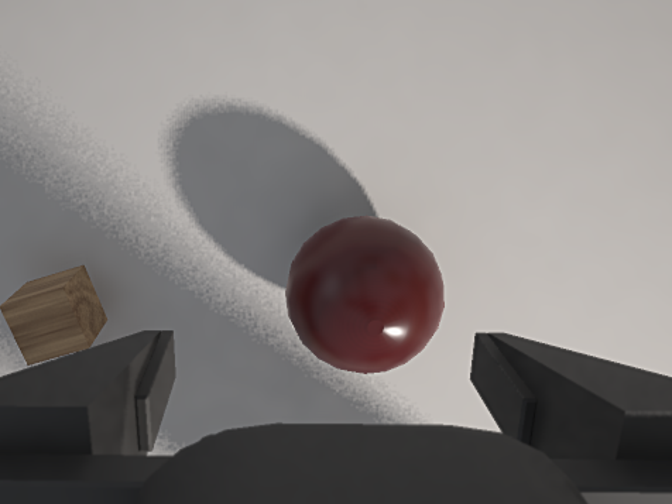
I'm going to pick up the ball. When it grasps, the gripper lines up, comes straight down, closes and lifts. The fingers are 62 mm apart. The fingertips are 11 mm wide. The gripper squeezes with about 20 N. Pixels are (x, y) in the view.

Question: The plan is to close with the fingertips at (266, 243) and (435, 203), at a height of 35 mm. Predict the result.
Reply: It slips out as the fingers close.
